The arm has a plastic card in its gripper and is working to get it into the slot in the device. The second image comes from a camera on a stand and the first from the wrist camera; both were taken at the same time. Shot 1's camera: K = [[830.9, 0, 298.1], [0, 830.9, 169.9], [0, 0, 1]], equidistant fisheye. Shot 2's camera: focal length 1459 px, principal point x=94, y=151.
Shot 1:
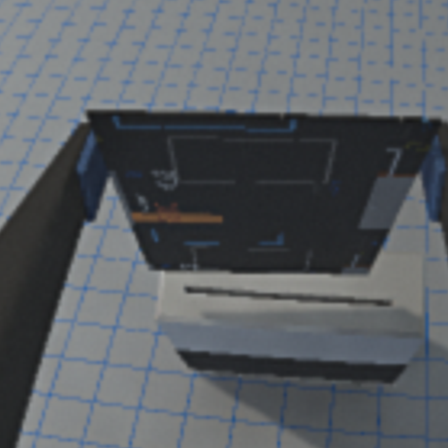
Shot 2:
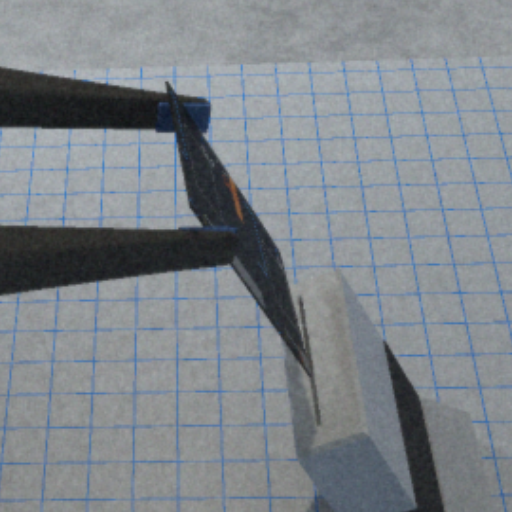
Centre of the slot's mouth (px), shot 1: x=288, y=296
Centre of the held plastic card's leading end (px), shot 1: x=259, y=272
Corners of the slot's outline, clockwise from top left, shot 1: x=188, y=286, x=389, y=300, x=388, y=305, x=188, y=292
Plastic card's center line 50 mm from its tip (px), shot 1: x=261, y=200
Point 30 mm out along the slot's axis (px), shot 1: x=286, y=264
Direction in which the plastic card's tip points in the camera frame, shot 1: [-0.05, 0.39, 0.92]
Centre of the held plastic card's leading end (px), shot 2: x=294, y=311
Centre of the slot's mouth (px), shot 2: x=308, y=357
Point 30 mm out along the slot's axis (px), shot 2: x=271, y=301
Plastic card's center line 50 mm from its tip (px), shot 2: x=229, y=217
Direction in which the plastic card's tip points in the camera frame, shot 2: [0.47, 0.63, 0.62]
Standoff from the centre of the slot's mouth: 15 mm
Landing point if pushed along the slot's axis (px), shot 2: x=311, y=338
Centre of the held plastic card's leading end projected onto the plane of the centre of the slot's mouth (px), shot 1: x=261, y=287
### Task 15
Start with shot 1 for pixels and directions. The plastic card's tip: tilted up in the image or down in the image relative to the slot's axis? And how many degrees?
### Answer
0 degrees
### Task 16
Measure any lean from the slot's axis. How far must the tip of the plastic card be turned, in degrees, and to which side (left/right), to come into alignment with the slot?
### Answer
3 degrees, right
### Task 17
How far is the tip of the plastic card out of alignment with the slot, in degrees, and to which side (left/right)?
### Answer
3 degrees, left
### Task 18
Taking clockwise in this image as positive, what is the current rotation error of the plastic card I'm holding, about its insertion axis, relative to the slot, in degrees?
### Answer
-4°
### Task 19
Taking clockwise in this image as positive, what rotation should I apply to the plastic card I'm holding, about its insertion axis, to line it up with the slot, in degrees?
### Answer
+4°
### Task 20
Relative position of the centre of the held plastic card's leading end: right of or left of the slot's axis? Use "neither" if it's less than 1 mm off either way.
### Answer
Left
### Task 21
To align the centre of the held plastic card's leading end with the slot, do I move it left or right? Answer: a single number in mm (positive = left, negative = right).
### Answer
-7
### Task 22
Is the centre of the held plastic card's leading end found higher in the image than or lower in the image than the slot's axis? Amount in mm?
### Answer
Higher, 3 mm
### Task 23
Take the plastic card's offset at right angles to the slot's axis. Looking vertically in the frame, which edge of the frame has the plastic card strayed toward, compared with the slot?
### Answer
The top edge
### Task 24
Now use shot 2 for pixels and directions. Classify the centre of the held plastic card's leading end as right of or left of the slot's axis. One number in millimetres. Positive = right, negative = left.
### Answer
4
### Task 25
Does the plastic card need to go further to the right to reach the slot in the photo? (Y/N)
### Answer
N
